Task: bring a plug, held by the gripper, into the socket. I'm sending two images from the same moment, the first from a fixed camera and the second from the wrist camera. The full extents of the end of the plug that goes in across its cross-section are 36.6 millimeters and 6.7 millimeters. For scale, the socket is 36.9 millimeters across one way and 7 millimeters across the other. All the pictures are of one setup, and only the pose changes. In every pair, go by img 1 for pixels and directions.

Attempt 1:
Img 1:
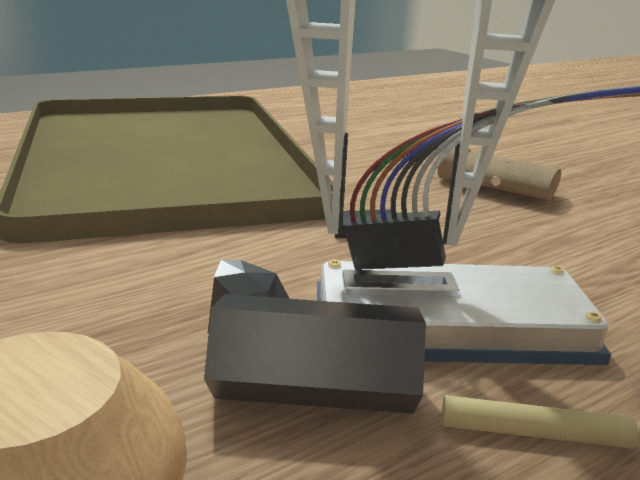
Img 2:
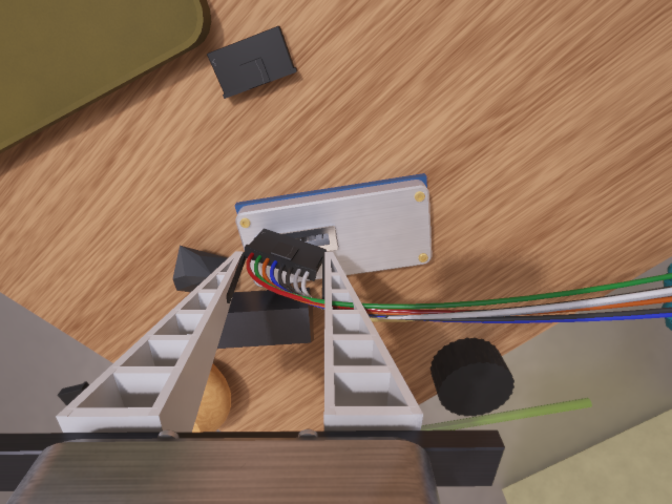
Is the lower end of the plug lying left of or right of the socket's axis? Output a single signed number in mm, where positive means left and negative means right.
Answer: 0.9
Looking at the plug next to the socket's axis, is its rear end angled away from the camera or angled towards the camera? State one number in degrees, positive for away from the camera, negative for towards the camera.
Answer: -4
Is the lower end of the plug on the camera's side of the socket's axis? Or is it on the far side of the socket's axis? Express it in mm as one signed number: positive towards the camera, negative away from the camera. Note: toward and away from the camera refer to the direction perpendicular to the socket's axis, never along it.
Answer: -2.9
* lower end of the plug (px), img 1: [399, 264]
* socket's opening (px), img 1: [400, 279]

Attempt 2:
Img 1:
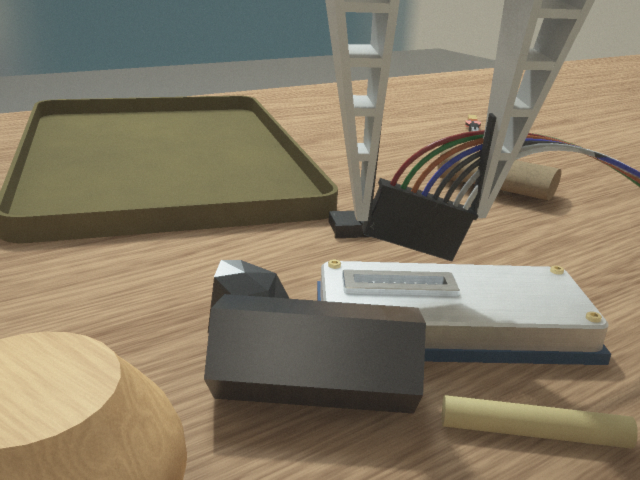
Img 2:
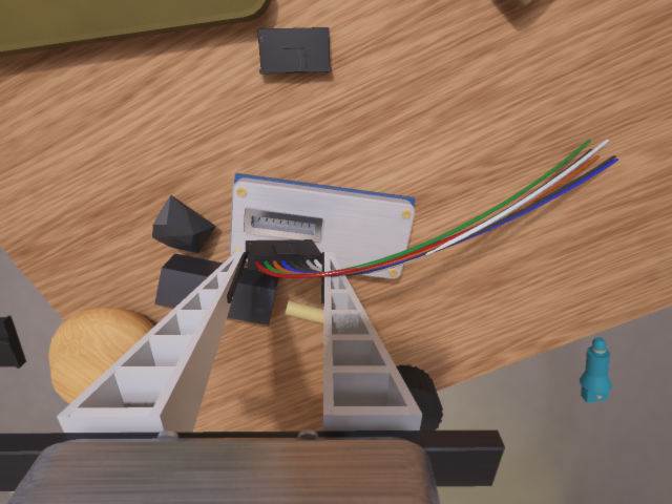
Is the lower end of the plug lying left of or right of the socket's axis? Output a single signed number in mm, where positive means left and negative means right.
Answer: -1.2
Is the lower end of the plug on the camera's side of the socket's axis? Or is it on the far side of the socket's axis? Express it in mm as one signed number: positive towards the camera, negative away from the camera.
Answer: 5.2
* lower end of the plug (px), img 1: [407, 244]
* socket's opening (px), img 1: [400, 279]

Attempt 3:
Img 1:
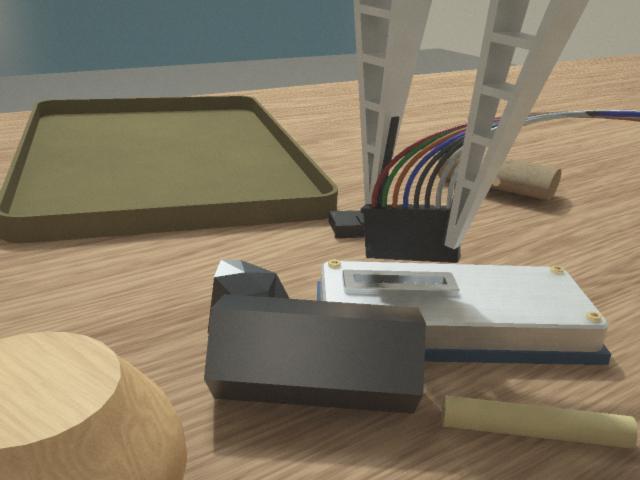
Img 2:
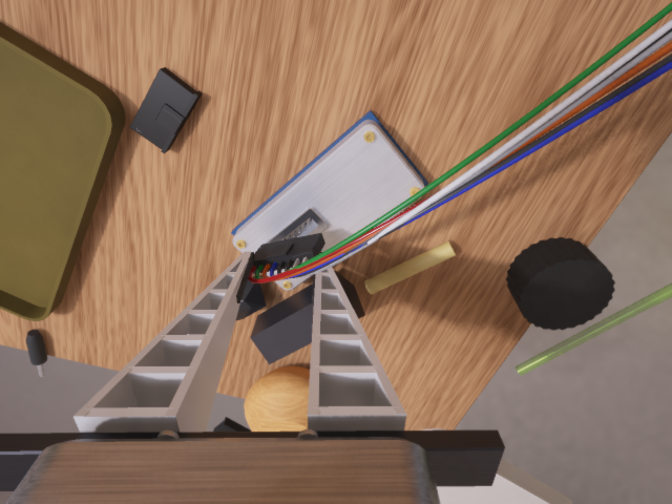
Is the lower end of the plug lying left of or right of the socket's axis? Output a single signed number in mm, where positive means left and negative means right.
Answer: -3.9
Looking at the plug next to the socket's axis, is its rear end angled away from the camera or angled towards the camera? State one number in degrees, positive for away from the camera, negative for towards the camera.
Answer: 7
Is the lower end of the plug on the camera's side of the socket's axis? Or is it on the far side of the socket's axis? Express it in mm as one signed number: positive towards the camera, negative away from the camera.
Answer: -1.3
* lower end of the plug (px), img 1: [412, 258]
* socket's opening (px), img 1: [400, 279]

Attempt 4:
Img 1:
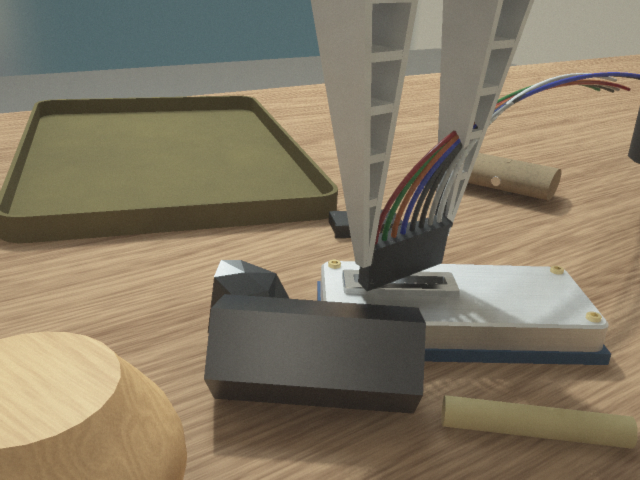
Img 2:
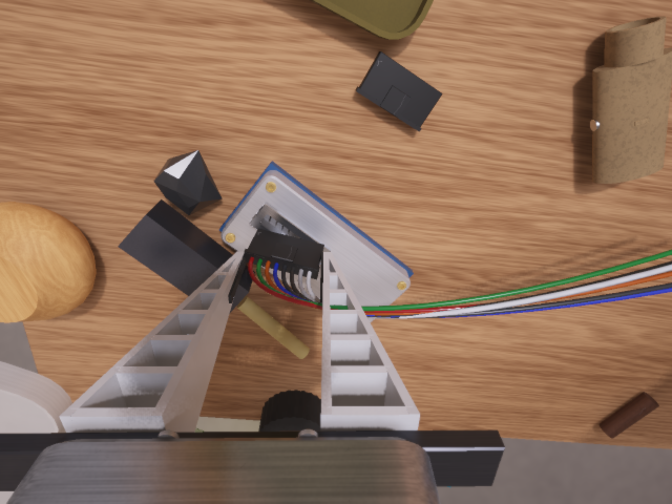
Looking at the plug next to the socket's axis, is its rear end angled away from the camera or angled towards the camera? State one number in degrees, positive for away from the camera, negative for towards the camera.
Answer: -14
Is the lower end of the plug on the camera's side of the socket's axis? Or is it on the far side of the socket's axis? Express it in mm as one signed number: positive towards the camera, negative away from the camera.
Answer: -0.1
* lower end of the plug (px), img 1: [400, 272]
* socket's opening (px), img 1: [400, 279]

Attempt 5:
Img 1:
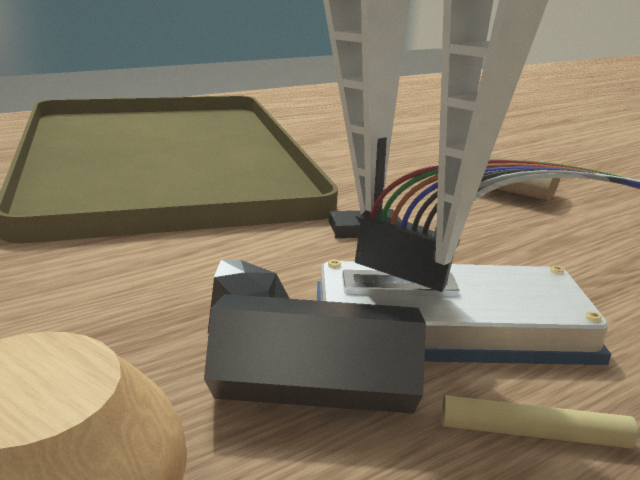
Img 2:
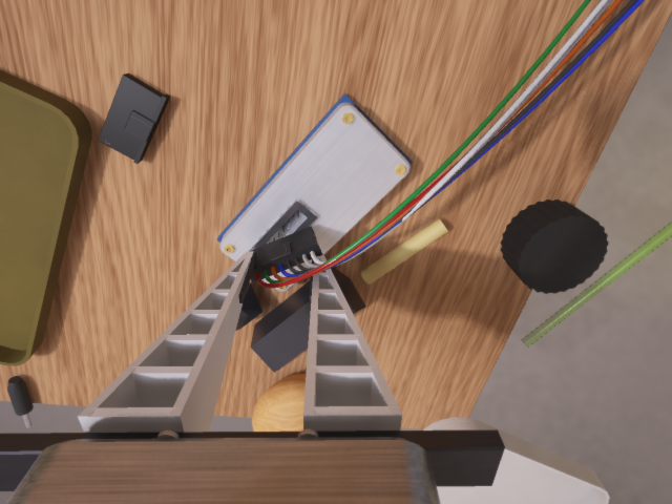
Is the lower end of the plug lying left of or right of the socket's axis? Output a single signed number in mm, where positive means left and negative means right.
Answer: 0.4
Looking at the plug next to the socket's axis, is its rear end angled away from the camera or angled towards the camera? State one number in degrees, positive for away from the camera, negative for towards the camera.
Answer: -6
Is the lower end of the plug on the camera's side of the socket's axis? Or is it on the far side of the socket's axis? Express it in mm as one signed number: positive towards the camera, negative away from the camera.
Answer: 2.1
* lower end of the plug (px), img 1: [399, 273]
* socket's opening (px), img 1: [400, 279]

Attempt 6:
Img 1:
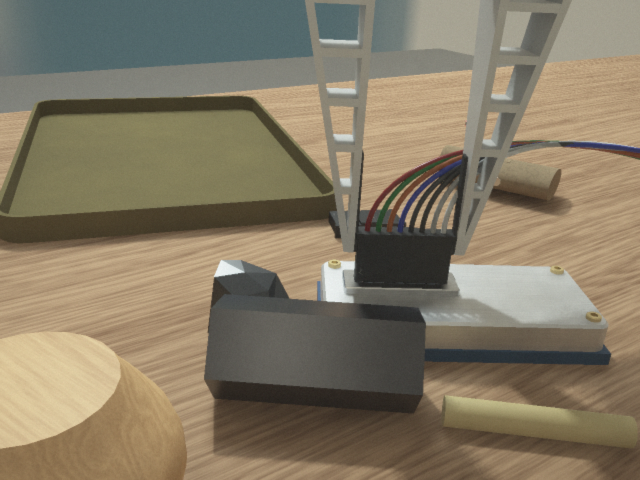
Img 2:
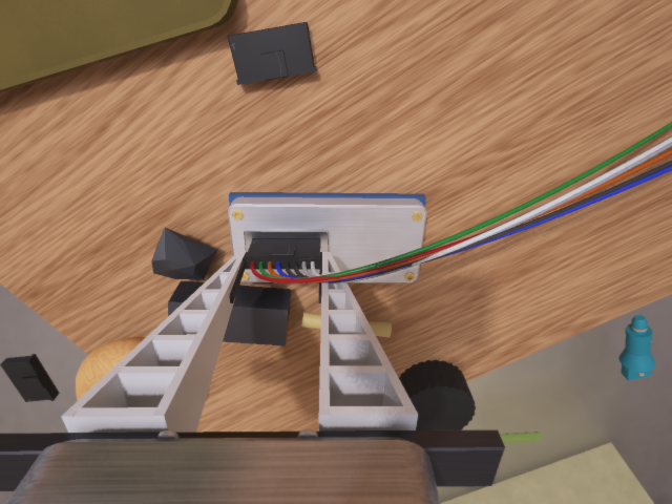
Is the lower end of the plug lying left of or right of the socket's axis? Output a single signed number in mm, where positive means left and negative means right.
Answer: 0.0
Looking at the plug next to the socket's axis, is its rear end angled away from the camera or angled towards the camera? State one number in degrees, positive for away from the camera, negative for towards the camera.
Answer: 0
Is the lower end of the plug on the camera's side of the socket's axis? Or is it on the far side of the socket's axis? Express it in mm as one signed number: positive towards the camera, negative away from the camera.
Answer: 0.0
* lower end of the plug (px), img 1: [400, 279]
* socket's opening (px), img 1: [400, 279]
